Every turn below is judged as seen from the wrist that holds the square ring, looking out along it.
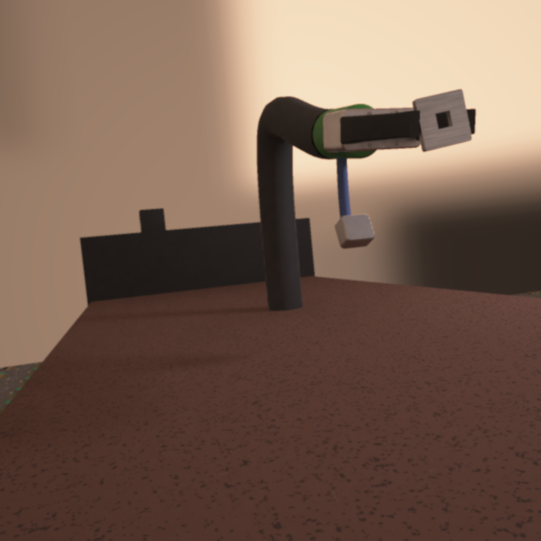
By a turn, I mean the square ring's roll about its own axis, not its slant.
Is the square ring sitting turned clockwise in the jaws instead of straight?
Yes
